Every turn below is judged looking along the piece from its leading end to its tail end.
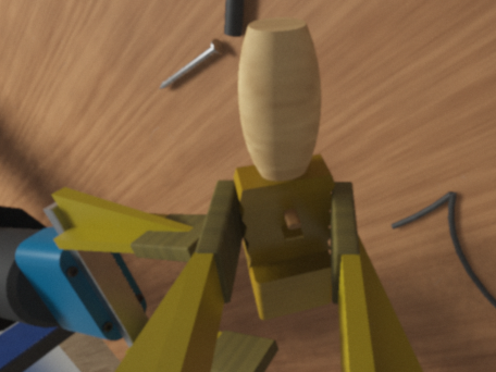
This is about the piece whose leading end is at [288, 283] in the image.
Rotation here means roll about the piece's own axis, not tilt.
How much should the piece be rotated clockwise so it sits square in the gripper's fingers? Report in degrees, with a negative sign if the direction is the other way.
-17
